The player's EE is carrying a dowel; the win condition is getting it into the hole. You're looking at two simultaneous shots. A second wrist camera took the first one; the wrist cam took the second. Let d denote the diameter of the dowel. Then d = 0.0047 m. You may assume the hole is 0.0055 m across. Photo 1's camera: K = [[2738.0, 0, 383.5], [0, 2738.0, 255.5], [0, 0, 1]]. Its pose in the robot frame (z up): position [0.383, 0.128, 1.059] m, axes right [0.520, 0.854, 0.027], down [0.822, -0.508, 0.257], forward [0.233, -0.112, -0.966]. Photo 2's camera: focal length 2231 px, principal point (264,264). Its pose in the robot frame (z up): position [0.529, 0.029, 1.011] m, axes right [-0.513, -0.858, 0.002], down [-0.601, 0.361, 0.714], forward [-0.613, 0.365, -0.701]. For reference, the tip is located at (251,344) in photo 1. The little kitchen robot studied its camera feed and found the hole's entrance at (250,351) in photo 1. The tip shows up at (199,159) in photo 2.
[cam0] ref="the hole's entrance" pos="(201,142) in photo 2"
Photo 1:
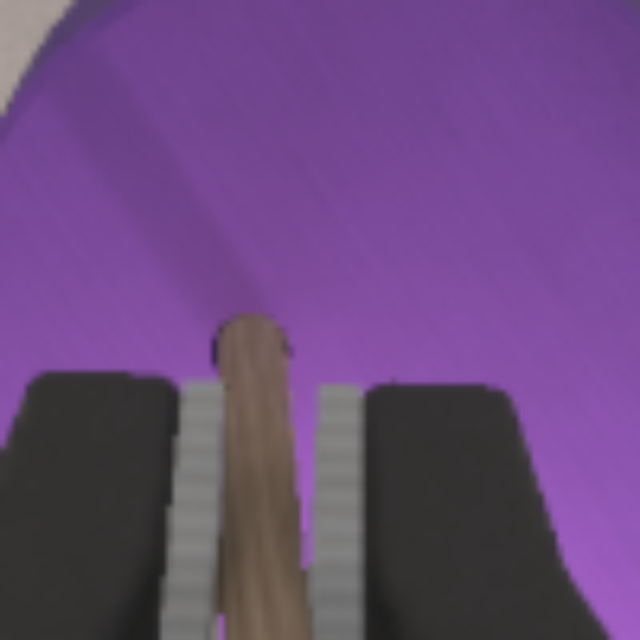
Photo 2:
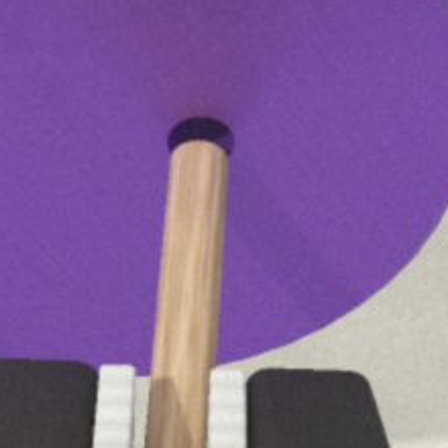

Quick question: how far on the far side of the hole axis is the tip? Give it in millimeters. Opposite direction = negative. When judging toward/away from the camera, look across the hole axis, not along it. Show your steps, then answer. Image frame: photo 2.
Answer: Photo 2: tip at (199,159), hole at (201,142)
Photo 1: tip at (251,344), hole at (250,351)
Let g be the gap along the axis, d the offset away from photo 2's camera, and s the offset to the right in photo 2
s ≈ -0.1 mm
In photo 2 it looks 1.3 mm out along the axis: 0.67 g + 0.74 d = 1.3
In photo 1 it looks -0.5 mm out along the axis: 0.29 g - 0.96 d + 0.05 s = -0.5
Solving: g = 1.0 mm, d = 0.8 mm
So: 0.8
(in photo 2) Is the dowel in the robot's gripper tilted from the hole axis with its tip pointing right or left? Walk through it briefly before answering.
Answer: Tip at (199,159)
20 mm back along its center line: (185,341)
If it were straight, that would be at (194,342)
The difference has a component of 9.4 px left
At about 13.5 px/mm, that's 9.4 / 13.5 = 0.7 mm
Its tail end leans asin(0.7 / 20) = 2° that way, so its tip points right
So: right
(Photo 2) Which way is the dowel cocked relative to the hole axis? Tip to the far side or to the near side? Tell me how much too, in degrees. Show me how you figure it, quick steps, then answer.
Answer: If it were straight, the dowel would be seen about 43° from end-on
It's seen about 43° from end-on
Its tail end leans 43 - 43 = 0°
So: 0°
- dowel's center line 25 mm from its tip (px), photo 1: (257,467)
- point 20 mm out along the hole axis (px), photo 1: (243,444)
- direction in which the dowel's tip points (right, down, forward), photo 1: [-0.06, -0.26, 0.96]
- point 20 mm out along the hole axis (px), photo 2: (196,324)
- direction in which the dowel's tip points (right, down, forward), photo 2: [0.03, -0.71, 0.71]
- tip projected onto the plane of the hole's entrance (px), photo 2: (200,149)
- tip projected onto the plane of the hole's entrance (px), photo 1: (251,339)
